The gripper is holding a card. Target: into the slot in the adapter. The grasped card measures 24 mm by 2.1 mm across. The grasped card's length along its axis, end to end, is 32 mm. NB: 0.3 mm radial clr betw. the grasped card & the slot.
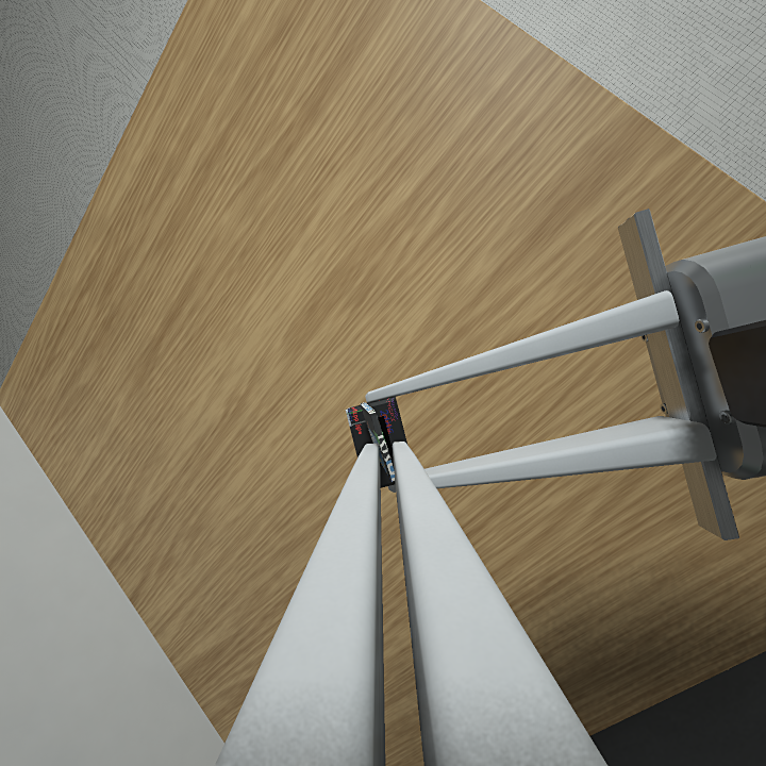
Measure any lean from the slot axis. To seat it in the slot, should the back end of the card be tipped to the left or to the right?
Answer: left

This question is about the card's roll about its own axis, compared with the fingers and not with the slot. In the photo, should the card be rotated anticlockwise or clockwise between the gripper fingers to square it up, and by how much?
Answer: It should be rotated 14° clockwise between the fingers.

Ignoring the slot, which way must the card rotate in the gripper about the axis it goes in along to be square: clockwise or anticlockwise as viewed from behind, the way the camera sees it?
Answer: clockwise

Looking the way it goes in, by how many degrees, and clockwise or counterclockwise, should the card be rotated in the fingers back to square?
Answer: It should be rotated 14° clockwise back to square.

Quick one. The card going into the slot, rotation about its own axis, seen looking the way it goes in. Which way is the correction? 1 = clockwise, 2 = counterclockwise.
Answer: 1

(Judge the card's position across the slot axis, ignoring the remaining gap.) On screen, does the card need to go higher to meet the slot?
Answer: No

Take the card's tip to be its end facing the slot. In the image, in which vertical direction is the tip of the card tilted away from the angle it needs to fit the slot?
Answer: Up

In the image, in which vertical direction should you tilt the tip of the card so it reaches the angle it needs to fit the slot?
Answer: Down

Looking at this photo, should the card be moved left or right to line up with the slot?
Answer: It should be moved right.

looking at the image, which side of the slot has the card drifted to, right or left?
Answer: left

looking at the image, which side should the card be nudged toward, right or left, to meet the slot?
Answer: right
